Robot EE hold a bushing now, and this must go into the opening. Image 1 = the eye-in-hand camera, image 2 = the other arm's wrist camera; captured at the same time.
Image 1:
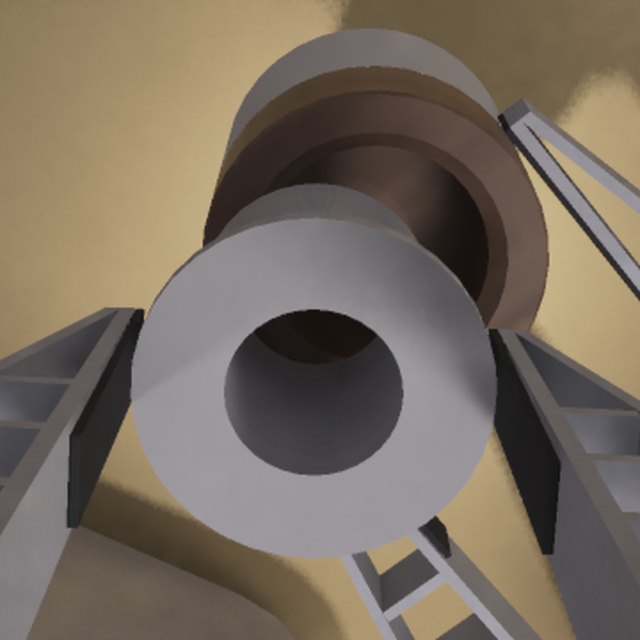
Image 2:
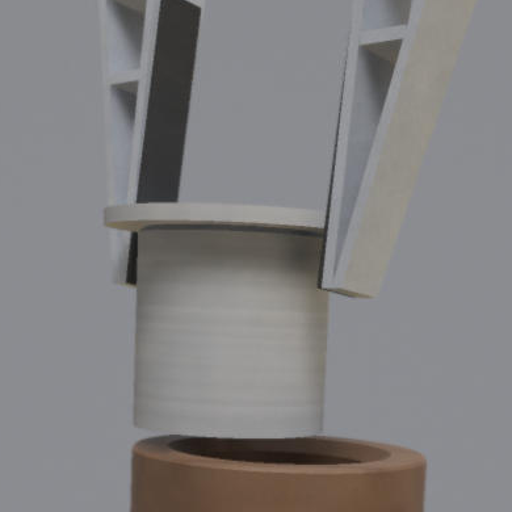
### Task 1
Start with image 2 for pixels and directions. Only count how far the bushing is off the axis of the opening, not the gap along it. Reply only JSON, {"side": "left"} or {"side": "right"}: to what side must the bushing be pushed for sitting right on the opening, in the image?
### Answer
{"side": "right"}
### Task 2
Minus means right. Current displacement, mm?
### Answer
7.1 mm
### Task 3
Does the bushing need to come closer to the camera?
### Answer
Yes.
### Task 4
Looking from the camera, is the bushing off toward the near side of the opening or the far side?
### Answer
Far side
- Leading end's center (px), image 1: [316, 293]
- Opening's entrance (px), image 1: [375, 261]
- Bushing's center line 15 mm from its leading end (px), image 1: [315, 342]
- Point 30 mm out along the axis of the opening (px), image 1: [384, 361]
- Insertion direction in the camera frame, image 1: [0.01, -0.27, 0.96]
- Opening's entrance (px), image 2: [279, 448]
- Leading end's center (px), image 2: [228, 427]
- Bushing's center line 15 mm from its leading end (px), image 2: [232, 316]
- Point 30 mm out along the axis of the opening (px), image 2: [289, 222]
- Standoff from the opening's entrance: 2.4 mm
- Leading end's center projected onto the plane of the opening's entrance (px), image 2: [227, 444]
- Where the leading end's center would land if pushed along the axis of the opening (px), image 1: [316, 286]
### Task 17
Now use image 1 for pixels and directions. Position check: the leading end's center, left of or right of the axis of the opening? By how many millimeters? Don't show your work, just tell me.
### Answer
6.8 mm left
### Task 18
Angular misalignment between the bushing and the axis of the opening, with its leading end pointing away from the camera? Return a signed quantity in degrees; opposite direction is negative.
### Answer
0
